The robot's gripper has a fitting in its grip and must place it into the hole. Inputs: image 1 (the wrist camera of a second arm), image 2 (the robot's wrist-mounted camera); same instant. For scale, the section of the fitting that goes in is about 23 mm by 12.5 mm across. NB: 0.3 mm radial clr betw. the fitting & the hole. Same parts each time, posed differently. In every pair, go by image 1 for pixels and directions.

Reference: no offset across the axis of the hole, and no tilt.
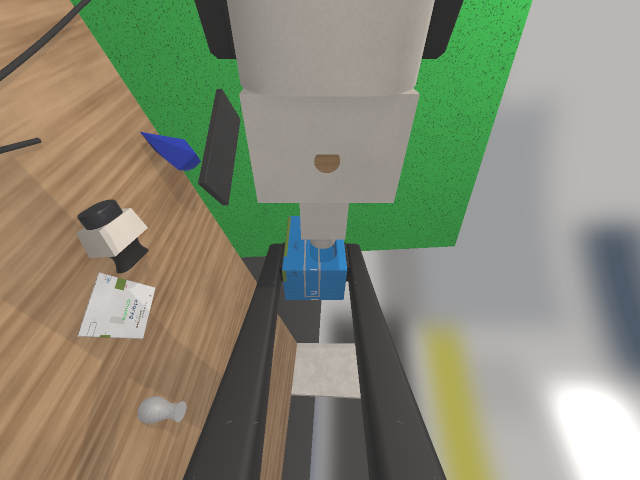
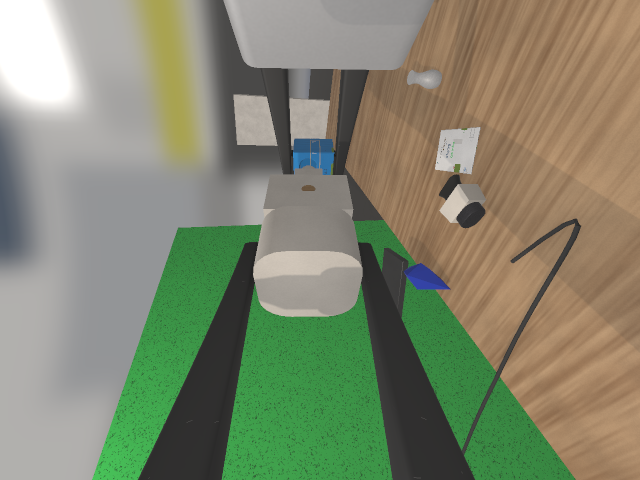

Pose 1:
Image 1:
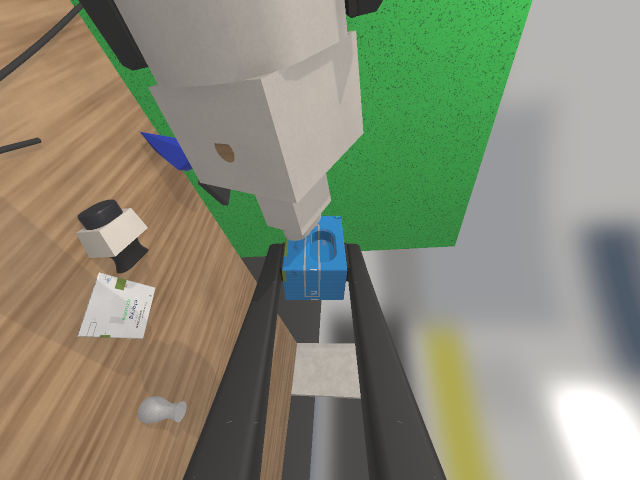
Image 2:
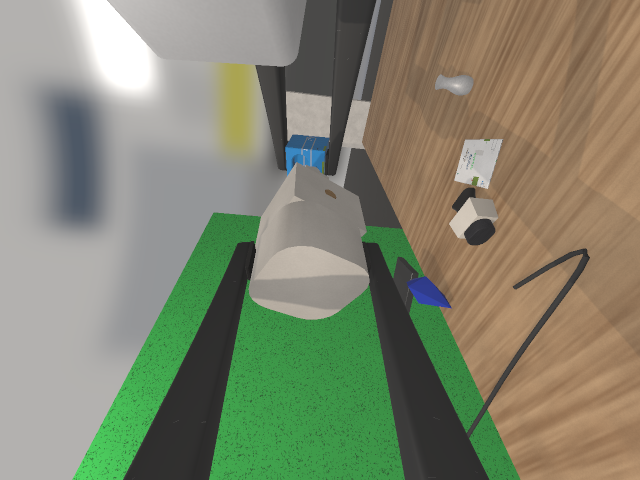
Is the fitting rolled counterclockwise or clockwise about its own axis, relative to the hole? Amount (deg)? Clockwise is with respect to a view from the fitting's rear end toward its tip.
clockwise, 31°
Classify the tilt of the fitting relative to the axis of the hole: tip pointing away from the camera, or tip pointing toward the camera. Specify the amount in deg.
0°
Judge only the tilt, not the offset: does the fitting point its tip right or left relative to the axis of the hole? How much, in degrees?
right, 11°
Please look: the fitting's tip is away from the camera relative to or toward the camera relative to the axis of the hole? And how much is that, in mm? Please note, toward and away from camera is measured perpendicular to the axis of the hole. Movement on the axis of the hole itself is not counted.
0 mm
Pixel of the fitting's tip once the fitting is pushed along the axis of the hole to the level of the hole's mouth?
(304, 244)

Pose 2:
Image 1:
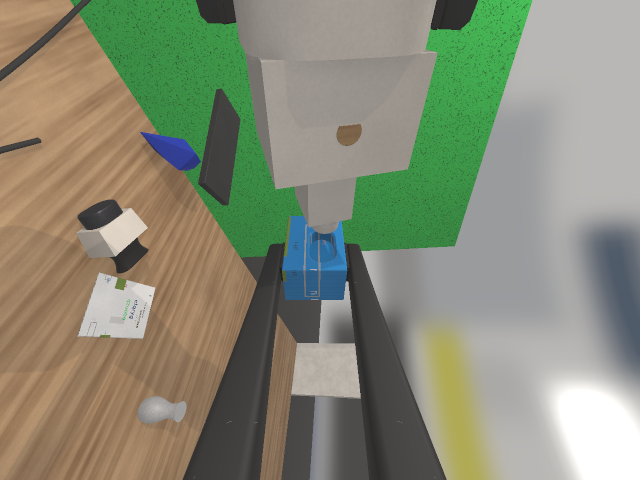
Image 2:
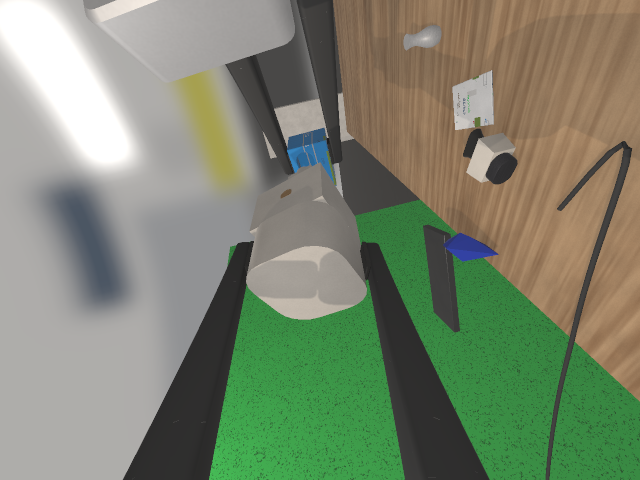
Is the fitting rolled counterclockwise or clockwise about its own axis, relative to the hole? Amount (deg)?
counterclockwise, 16°
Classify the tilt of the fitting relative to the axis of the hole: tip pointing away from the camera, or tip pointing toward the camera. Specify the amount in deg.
0°
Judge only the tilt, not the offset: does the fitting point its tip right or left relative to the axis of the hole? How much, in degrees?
0°
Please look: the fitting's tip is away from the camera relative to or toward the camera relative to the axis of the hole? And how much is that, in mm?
away, 2 mm
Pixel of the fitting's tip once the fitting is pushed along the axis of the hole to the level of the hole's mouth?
(320, 242)

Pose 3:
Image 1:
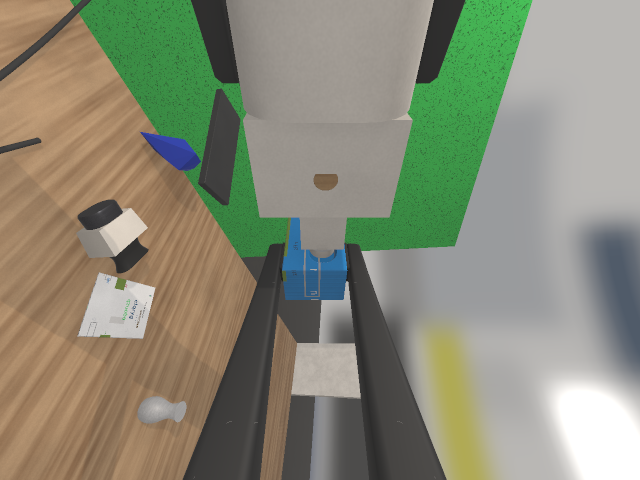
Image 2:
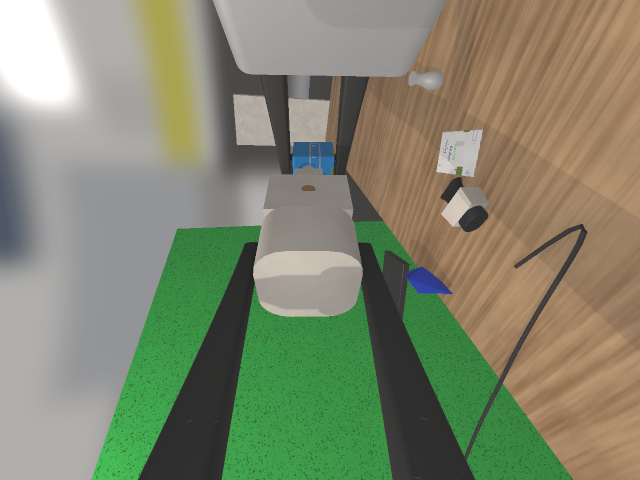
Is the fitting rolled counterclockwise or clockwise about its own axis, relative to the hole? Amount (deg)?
0°
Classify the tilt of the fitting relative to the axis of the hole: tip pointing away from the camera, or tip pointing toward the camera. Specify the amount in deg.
0°
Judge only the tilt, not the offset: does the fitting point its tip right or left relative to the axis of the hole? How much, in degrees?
0°
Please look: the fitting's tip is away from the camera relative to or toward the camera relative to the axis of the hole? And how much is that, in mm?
0 mm
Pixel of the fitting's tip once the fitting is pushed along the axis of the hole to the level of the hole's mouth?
(321, 244)

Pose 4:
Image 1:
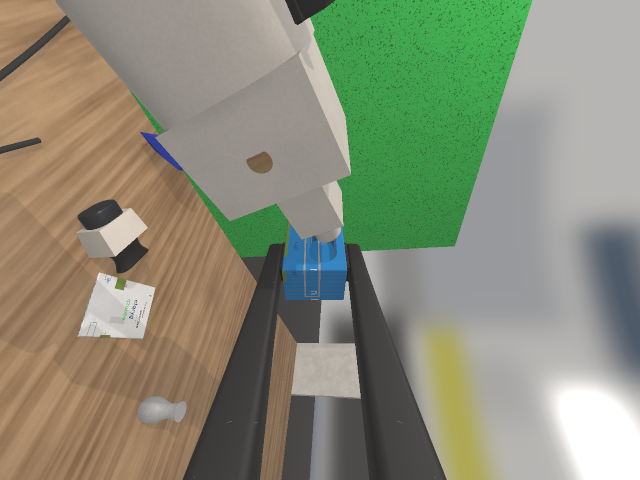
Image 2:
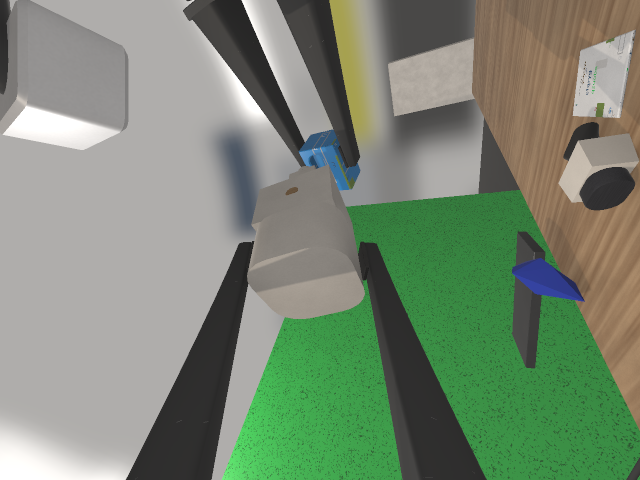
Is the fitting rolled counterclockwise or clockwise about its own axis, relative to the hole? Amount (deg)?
clockwise, 3°
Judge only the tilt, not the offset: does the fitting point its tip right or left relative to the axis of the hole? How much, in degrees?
right, 26°
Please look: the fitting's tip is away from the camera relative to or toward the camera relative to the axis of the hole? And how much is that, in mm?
toward, 1 mm
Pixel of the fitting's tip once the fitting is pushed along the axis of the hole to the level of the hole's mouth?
(328, 246)
